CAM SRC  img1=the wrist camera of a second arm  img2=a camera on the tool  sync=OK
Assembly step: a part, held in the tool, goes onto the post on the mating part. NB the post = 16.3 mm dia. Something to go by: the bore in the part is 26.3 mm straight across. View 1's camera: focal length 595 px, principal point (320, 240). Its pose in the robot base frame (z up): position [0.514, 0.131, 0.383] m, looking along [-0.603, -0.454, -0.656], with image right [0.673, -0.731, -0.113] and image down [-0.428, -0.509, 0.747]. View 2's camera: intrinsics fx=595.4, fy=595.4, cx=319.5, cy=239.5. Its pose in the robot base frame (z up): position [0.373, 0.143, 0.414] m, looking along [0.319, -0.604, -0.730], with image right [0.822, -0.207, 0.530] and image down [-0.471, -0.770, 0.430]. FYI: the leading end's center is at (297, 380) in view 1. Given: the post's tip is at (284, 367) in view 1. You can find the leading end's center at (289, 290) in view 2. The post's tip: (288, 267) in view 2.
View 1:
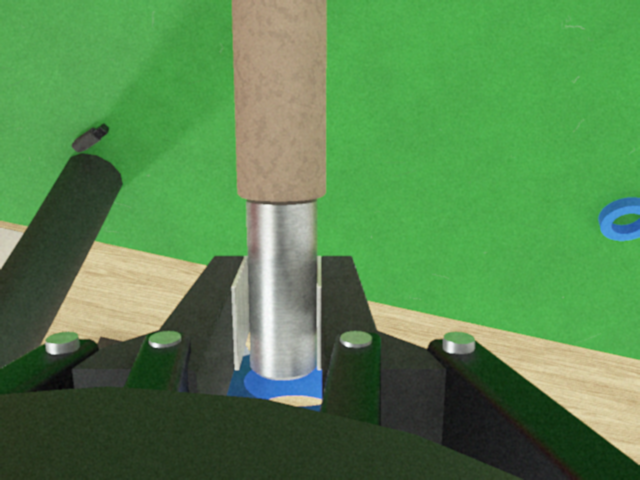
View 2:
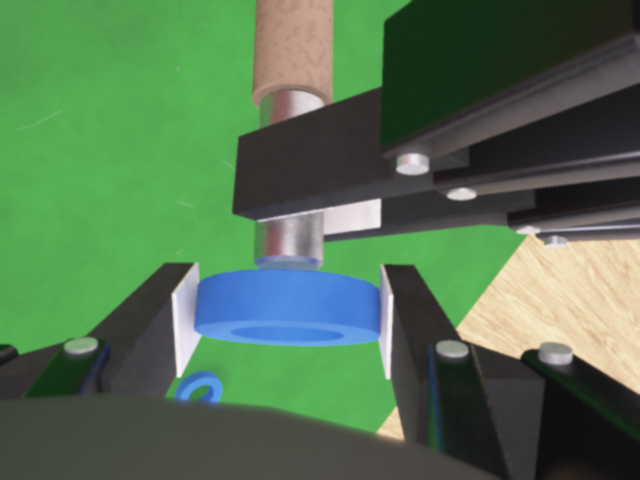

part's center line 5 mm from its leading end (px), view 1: (296, 399)
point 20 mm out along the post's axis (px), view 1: (285, 442)
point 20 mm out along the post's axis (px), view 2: (286, 355)
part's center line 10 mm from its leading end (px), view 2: (287, 332)
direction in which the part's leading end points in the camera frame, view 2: [0.03, -0.96, 0.28]
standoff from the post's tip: 5 mm
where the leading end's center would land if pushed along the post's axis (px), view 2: (290, 270)
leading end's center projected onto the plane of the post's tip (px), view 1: (297, 363)
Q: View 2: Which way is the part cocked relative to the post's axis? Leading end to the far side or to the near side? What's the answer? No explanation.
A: far side
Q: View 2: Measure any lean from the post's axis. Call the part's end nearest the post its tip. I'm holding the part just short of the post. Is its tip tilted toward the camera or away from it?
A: Away from the camera.
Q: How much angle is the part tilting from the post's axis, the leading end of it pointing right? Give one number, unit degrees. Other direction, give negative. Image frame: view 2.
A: +1.1
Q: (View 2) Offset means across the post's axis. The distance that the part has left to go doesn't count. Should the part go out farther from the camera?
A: No
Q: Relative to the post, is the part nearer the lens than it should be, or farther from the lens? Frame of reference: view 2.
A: Farther
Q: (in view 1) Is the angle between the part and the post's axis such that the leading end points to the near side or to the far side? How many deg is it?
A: 0.3° to the far side
